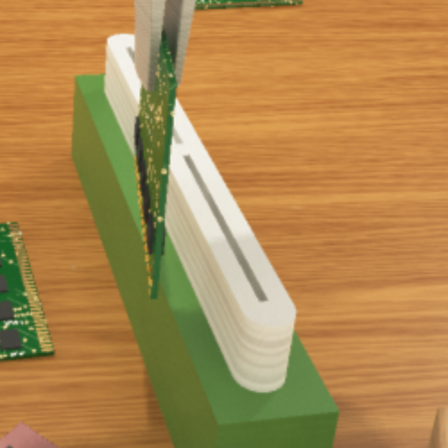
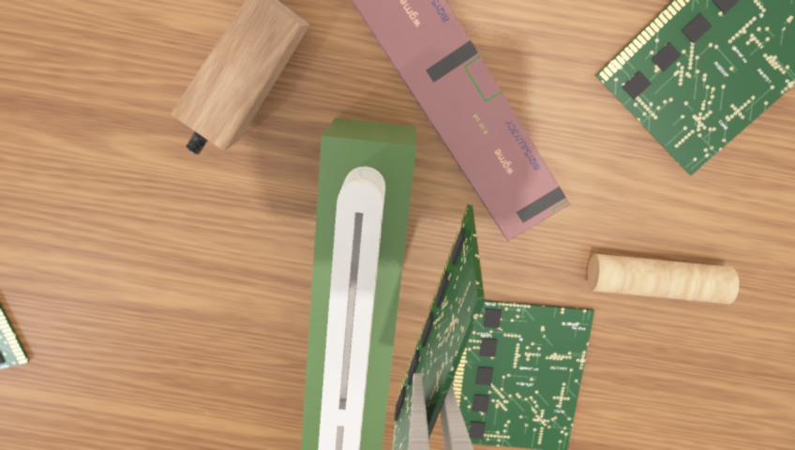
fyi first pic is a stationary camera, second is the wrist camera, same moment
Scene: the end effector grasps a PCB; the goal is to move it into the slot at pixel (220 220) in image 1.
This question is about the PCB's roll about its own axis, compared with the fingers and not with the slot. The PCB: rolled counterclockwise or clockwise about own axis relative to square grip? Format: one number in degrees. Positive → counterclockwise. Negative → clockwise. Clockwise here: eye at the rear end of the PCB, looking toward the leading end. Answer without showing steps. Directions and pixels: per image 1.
-16
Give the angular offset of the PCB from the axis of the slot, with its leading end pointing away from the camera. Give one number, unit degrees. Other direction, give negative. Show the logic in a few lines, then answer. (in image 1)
Leading end at (144, 223)
30 mm back along its center line: (153, 121)
If it were straight, that would be at (152, 126)
The difference has a component of 4.9 px farther from the camera
At about 1.92 px/mm, that's 4.9 / 1.92 = 2.6 mm
Its rear end leans asin(2.6 / 30) = 5° that way, so its leading end points closer to the camera
=> -5
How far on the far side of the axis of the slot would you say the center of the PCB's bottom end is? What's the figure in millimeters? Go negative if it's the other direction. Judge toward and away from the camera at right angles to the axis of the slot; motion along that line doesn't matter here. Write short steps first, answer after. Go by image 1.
Image 1: leading end at (144, 223), slot at (220, 220)
Image 2: leading end at (432, 306), slot at (350, 316)
Let g be the gap along the axis, d the offset away from image 1's camera, and s the offset to the right in image 1
s ≈ -20.7 mm
In image 1 it looks -3.7 mm out along the axis: 0.83 g + 0.56 d + 0.02 s = -3.7
In image 2 it looks -8.3 mm out along the axis: 0.46 g + 0.87 d - 0.2 s = -8.3
Solving: g = 8.8 mm, d = -19.0 mm
=> -19.0
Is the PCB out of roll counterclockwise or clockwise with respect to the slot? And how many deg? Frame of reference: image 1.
clockwise, 11°
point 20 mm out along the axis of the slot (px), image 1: (228, 160)
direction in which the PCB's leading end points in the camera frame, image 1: [-0.05, 0.93, 0.36]
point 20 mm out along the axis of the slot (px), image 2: (343, 346)
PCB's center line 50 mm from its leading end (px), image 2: (430, 411)
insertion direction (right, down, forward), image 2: [0.03, -0.32, 0.95]
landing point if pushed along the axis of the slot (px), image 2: (432, 294)
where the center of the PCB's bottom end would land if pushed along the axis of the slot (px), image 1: (142, 250)
